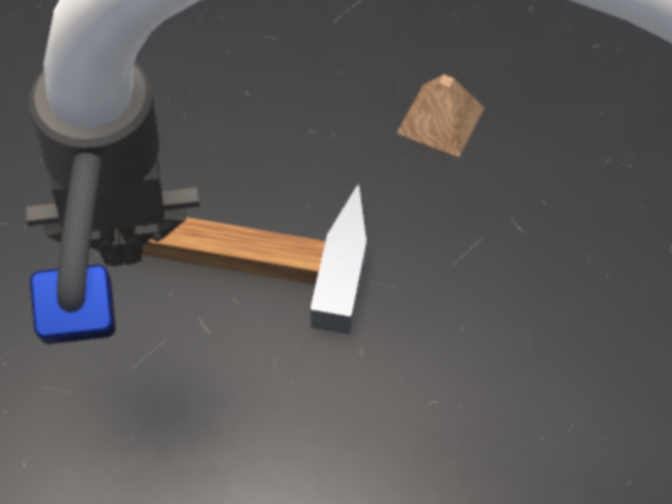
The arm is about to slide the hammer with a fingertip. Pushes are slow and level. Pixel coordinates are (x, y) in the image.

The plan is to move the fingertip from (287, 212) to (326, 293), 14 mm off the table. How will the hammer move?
It slides, and turns counterclockwise by about 40° (seen from above).
